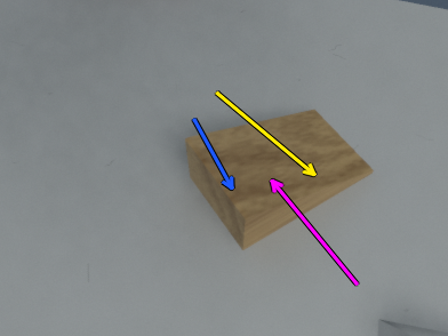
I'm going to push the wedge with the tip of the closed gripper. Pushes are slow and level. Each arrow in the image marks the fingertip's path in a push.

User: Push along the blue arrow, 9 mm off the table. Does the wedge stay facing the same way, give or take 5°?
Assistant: No
